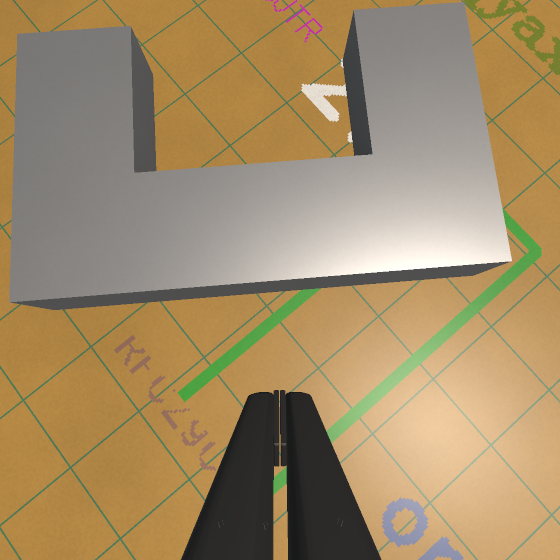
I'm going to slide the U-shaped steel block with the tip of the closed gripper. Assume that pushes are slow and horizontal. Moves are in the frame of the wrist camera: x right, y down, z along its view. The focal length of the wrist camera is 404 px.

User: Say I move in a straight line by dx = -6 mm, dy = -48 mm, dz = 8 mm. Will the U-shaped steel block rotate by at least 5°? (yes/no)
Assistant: no
